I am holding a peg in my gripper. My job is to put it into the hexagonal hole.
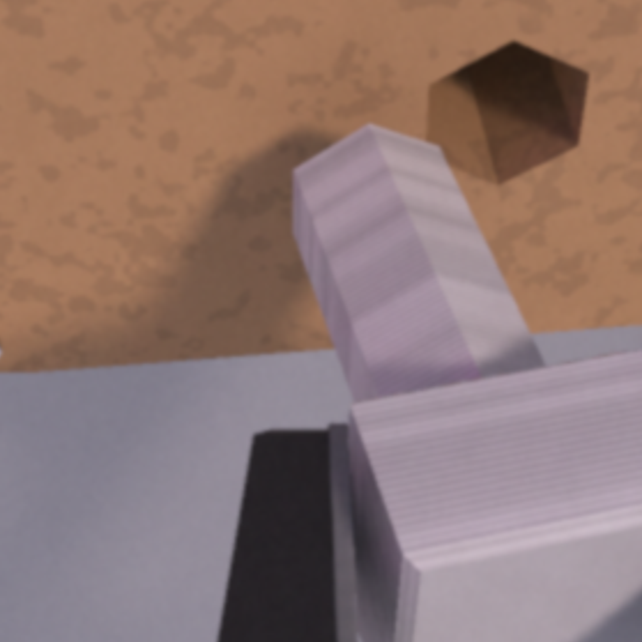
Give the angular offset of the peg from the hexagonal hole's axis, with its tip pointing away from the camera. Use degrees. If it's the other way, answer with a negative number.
-2.4
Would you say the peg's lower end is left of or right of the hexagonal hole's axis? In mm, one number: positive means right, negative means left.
-14.9
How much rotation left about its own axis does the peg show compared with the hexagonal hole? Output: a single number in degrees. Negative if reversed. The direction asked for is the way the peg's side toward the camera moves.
-1.6
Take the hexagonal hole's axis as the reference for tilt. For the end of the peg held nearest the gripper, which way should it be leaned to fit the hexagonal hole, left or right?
left
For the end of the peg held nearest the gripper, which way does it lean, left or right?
right
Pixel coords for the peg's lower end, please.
(365, 190)
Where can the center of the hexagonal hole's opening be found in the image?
(505, 116)
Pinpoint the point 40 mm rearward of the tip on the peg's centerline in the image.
(505, 524)
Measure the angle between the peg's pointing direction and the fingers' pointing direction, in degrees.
13.1°
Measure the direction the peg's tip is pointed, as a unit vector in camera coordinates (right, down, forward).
[-0.24, -0.71, 0.66]
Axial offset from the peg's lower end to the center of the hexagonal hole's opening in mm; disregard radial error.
9.5 mm
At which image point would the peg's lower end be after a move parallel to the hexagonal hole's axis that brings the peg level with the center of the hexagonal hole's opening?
(354, 128)
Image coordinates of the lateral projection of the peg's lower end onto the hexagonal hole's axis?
(523, 177)
